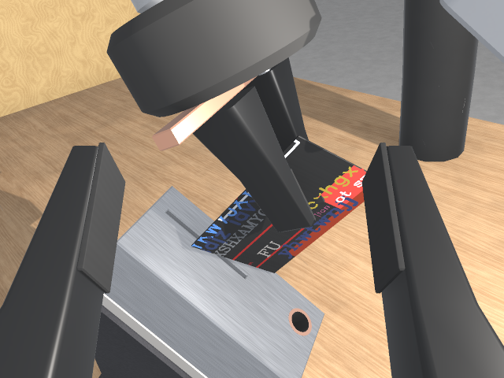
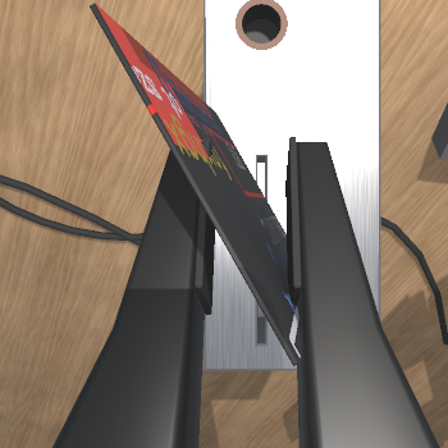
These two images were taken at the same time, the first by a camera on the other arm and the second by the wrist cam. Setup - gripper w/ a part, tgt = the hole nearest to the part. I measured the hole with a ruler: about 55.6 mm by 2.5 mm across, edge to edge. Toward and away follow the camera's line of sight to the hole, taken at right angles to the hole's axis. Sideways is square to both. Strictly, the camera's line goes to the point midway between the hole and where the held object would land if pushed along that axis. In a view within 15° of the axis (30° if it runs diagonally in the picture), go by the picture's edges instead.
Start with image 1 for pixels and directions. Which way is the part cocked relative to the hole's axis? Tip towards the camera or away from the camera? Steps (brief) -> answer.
If it were straight, the part would be seen about 42° from end-on
It's seen about 48° from end-on
Its back end leans 48 - 42 = 6° away from the camera, so its tip points towards the camera
Final answer: towards

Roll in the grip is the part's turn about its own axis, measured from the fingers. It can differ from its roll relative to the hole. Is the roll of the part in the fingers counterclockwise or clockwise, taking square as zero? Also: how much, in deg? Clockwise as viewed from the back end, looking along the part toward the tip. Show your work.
Across its tip, its midline runs from (193, 246) to (272, 272)
Square in the fingers, that would run from (198, 228) to (270, 290)
So it's rolled about 30° counterclockwise
Final answer: counterclockwise, 30°

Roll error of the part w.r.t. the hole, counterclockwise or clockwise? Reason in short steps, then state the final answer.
Across its tip, its midline runs from (193, 246) to (272, 272)
Matched to the hole, that would run from (198, 228) to (270, 290)
So it's rolled about 30° counterclockwise
Final answer: counterclockwise

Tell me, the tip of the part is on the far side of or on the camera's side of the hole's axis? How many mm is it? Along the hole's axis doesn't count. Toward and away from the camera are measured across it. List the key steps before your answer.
Tip at (234, 260), hole at (207, 244)
Gap along the axis ≈ 4.4 mm
Pushed straight in, it lands at (230, 263)
Its miss has a component of 3.4 px away from the camera
Scale that way ≈ 1.4 px/mm
Offset = 3.4 / 1.4 = 2.4 mm
Final answer: far side, 2.4 mm
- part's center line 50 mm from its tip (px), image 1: (293, 207)
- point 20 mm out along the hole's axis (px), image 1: (224, 225)
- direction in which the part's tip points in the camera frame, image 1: [-0.58, 0.59, 0.56]
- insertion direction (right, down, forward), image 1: [-0.52, 0.56, 0.65]
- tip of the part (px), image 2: (261, 193)
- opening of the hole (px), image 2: (261, 250)
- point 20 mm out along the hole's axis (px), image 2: (261, 259)
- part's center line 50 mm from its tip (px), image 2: (234, 188)
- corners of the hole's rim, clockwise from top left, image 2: (257, 156), (265, 156), (265, 344), (257, 344)
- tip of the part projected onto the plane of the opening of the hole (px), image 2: (261, 193)
